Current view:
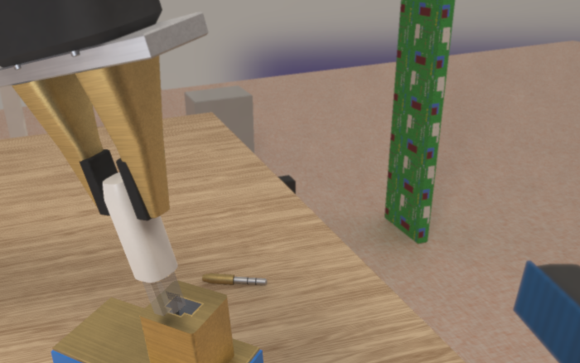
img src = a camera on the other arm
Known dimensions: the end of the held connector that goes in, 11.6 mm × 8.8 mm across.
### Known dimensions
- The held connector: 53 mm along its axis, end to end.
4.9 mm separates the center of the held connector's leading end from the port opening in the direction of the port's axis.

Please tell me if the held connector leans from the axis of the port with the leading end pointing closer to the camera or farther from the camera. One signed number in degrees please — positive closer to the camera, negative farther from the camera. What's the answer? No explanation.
8

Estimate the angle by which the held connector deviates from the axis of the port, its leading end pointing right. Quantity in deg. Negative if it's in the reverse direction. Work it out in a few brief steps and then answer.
Leading end at [169, 306]
50 mm back along its center line: [123, 183]
If it were straight, that would be at [146, 185]
The difference has a component of 23.1 px left
At about 3.04 px/mm, that's 23.1 / 3.04 = 7.6 mm
Its back end leans asin(7.6 / 50) = 9° that way, so its leading end points right
Final answer: 9

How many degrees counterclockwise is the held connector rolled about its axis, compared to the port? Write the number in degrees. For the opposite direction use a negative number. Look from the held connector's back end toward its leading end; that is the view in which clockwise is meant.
-9

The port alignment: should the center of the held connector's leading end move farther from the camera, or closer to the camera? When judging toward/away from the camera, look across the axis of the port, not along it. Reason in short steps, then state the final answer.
Leading end at [169, 306], port at [183, 305]
Gap along the axis ≈ 4.9 mm
Pushed straight in, it lands at [171, 317]
Its miss has a component of 9.7 px closer to the camera
Scale that way ≈ 1.64 px/mm
Offset = 9.7 / 1.64 = 5.9 mm
Final answer: Farther
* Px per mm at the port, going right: 2.6
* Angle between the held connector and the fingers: 0°
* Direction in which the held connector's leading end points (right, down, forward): [0.29, 0.88, 0.39]
